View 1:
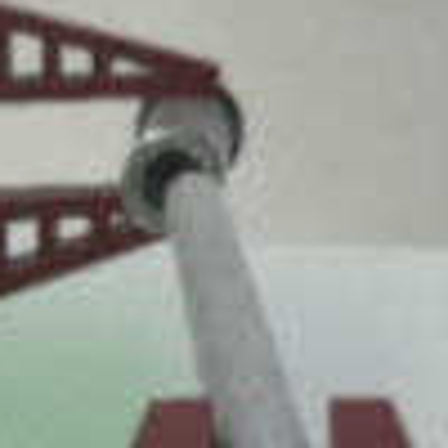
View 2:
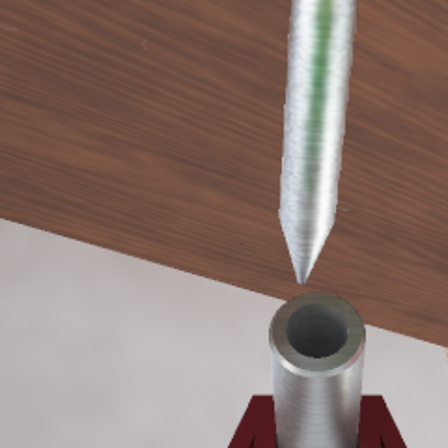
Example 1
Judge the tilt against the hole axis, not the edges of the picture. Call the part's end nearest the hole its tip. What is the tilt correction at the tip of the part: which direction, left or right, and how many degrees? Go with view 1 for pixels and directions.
Right, 8°

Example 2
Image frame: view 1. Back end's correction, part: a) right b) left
b

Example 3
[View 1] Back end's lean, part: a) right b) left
a

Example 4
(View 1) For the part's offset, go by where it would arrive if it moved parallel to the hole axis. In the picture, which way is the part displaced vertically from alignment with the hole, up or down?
Up

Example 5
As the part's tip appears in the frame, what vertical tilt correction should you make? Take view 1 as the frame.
Tip tilted down

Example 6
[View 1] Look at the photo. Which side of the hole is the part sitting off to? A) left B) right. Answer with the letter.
B

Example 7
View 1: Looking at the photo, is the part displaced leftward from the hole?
No
